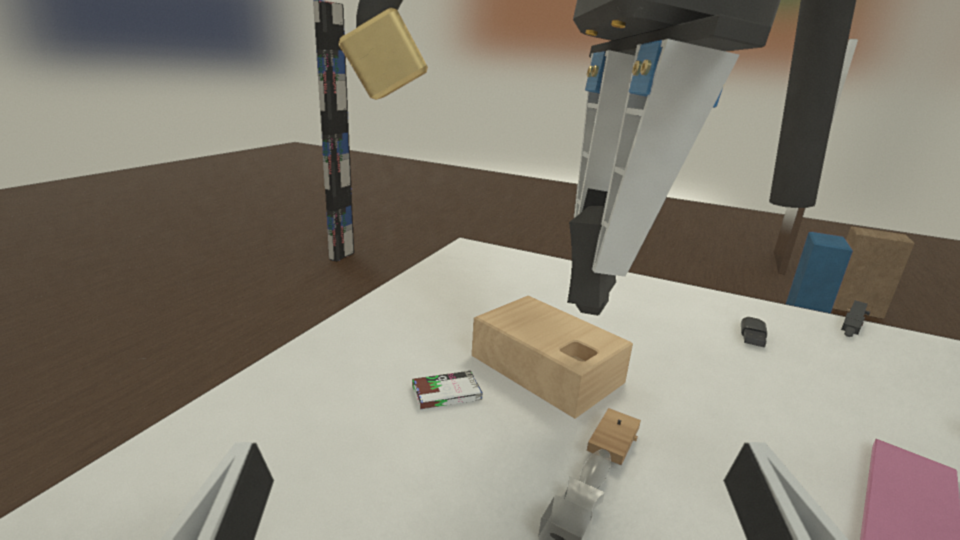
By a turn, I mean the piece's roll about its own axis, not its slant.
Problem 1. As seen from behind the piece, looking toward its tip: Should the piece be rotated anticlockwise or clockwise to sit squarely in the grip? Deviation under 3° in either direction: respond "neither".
anticlockwise

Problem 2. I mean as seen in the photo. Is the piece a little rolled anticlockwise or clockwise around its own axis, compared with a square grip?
clockwise
